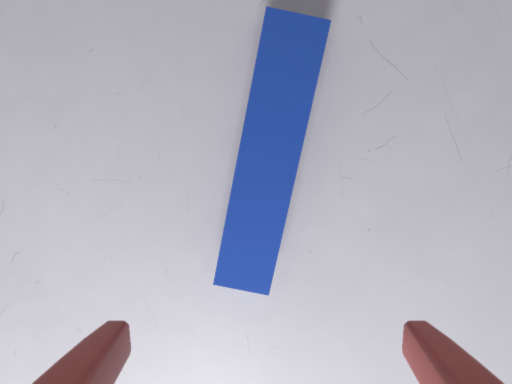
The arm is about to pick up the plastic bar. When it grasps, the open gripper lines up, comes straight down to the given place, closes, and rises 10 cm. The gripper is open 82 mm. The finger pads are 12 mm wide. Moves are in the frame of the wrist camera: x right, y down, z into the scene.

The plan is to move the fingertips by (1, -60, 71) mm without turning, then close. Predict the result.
The fingers miss it, and close on air.
